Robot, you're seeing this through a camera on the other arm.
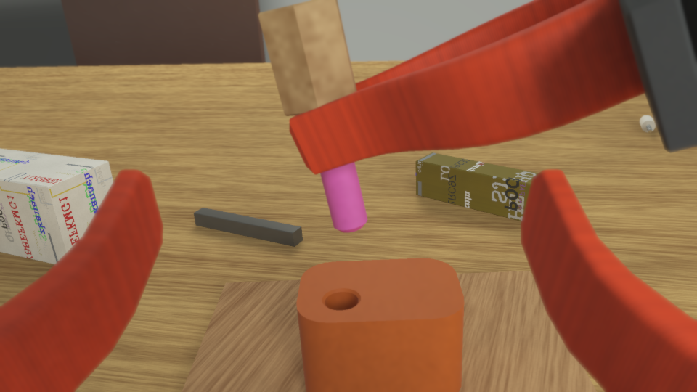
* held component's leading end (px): [351, 227]
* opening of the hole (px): [341, 298]
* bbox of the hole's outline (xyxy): [324, 289, 358, 308]
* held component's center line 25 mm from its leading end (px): [333, 150]
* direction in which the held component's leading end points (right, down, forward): [0.22, 0.92, 0.34]
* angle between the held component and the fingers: 78.2 deg
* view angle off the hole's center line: 56.5 deg
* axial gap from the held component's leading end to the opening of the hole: 27 mm
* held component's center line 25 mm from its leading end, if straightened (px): [347, 149]
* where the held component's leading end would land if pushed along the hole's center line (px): [355, 301]
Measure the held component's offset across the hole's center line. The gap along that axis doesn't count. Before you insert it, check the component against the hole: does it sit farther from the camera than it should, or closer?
Closer
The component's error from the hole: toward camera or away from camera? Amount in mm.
Toward camera, 2 mm.
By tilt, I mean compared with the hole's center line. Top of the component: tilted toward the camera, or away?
Away
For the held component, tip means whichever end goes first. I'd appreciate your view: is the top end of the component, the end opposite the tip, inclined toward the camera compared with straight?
No
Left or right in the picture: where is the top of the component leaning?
Left
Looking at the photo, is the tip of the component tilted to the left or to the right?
To the right.
